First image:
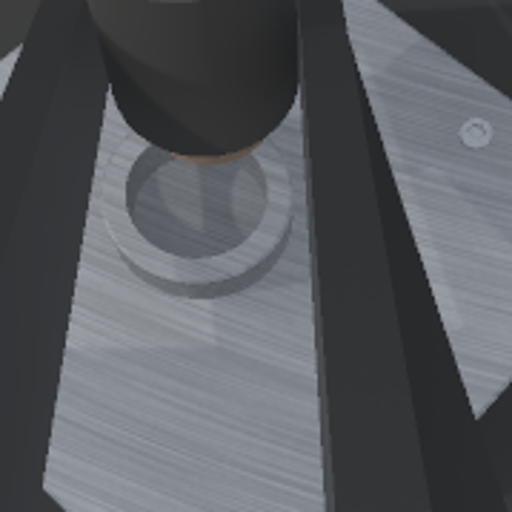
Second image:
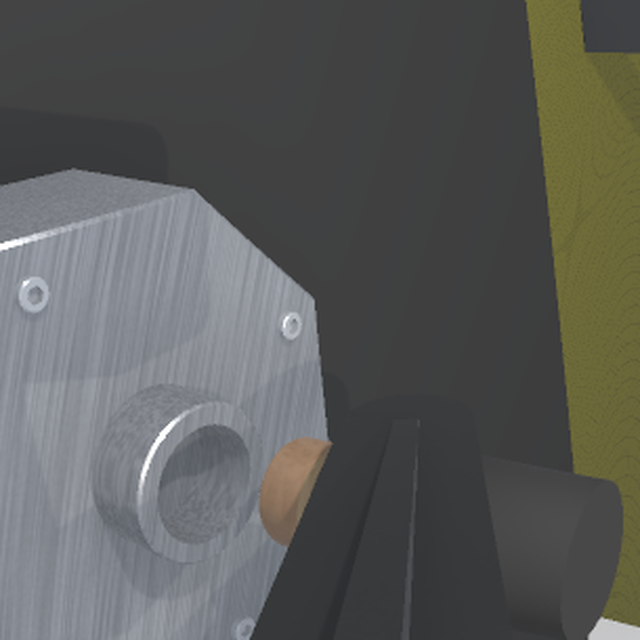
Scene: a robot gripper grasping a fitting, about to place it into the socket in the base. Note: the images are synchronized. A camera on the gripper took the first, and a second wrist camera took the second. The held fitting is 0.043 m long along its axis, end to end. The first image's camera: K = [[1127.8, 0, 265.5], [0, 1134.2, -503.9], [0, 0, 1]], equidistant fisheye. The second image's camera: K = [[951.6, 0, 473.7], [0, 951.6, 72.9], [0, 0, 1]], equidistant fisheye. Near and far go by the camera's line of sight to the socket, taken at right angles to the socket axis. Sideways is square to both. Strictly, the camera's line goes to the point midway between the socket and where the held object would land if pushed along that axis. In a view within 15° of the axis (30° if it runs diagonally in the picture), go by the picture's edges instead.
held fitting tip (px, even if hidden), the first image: (211, 108)
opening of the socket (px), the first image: (196, 192)
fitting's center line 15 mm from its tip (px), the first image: (201, 52)
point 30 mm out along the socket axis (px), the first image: (180, 106)
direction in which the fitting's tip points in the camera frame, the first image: [0.03, 0.83, 0.56]
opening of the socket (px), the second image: (206, 485)
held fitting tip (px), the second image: (294, 490)
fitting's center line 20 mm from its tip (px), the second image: (422, 524)
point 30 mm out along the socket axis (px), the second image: (388, 556)
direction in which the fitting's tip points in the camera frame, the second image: [-0.89, 0.01, 0.46]
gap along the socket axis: 8 mm
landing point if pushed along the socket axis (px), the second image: (249, 473)
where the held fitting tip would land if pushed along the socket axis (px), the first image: (213, 132)
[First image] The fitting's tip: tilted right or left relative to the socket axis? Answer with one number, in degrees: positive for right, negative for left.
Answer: 1.1
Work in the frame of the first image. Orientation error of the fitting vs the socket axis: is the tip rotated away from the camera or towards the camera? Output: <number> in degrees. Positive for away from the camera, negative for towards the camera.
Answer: -3.6
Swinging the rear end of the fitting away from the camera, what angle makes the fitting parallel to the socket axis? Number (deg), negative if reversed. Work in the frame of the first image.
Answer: -3.6
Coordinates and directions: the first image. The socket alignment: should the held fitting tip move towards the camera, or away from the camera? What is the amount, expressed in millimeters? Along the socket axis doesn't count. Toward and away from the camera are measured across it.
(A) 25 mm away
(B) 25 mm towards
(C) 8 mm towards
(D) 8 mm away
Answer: C
